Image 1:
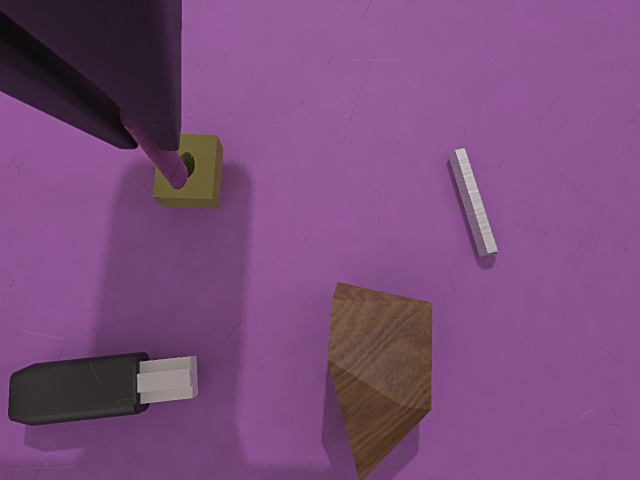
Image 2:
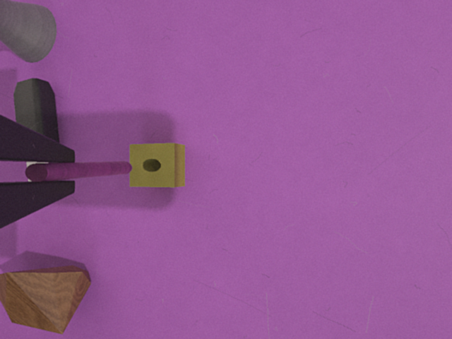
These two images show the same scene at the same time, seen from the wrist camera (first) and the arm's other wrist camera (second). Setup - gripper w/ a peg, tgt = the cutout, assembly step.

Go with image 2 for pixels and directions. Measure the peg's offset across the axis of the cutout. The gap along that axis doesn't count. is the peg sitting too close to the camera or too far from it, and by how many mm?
too far from the camera, 7 mm

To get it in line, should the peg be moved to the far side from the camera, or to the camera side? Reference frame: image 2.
To the camera side, 7 mm.

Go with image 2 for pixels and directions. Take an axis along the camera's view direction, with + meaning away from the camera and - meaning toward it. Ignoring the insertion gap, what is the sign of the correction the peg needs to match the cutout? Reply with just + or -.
-

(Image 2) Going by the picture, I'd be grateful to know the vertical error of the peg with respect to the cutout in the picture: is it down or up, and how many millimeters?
Down, 1 mm

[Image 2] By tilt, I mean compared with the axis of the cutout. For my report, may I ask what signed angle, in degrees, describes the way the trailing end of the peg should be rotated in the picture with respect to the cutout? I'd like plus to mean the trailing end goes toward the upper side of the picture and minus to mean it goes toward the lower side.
+3°
